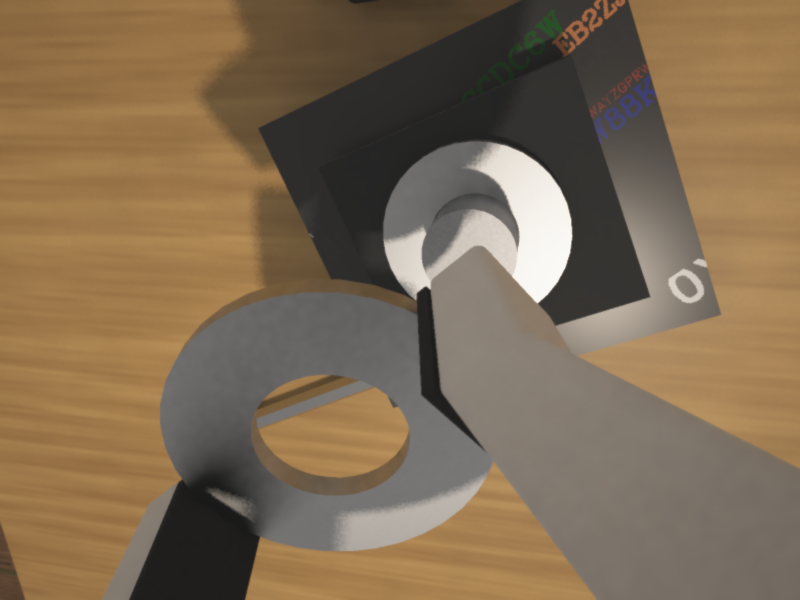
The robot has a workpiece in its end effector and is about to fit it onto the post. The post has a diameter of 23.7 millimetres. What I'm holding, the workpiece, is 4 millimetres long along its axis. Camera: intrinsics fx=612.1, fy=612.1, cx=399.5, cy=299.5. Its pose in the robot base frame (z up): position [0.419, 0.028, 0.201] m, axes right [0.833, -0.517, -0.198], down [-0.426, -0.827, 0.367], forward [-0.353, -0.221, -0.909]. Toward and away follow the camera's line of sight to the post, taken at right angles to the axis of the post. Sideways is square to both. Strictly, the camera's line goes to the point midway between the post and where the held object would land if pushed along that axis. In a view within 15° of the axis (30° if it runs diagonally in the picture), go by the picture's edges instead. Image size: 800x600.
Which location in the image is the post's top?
[468, 256]
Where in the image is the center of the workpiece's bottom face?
[333, 421]
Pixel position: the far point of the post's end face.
[450, 296]
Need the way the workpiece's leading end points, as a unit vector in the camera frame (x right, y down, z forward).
[0.00, -0.49, 0.87]
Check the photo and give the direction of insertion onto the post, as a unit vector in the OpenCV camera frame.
[0.20, -0.37, 0.91]
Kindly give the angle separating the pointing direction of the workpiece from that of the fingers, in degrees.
0°
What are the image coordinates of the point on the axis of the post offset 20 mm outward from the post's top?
[459, 284]
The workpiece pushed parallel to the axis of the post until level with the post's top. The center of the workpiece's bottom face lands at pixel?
[409, 280]
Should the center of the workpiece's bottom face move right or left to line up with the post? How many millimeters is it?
Right, 11.1 mm
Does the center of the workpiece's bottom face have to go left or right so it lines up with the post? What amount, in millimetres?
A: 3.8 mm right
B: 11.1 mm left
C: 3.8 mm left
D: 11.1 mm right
D
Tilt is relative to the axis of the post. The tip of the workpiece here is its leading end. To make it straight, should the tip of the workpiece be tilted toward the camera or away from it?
The tip should be tilted 3° away from the camera.
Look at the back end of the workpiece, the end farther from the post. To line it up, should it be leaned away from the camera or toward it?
Toward it
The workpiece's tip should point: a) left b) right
b
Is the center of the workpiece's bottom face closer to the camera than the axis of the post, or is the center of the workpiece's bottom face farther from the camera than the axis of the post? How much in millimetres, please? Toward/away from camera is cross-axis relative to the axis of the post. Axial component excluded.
Farther, 12.2 mm
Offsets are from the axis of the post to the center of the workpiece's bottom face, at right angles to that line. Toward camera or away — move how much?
12.2 mm toward the camera.
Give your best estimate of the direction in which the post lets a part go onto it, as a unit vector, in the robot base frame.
[0.00, 0.00, -1.00]
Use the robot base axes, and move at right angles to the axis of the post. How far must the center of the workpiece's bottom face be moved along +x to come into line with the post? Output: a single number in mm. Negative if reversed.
16.4
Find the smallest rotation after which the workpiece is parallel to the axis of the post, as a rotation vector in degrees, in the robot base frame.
[-12, -6, 0]
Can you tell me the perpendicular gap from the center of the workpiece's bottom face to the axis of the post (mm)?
16.5 mm
